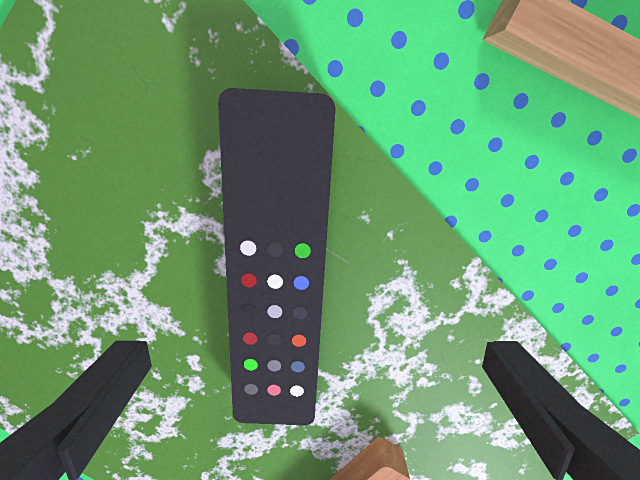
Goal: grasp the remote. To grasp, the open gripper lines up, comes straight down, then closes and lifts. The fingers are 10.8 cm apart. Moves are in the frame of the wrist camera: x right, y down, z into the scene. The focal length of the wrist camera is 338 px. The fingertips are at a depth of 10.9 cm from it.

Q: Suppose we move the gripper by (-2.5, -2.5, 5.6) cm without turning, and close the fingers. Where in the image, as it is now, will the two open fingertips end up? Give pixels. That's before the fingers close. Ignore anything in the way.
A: (155, 263) and (377, 264)

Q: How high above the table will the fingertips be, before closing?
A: 0.6 cm

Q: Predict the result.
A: It's held firmly, and lifts cleanly.
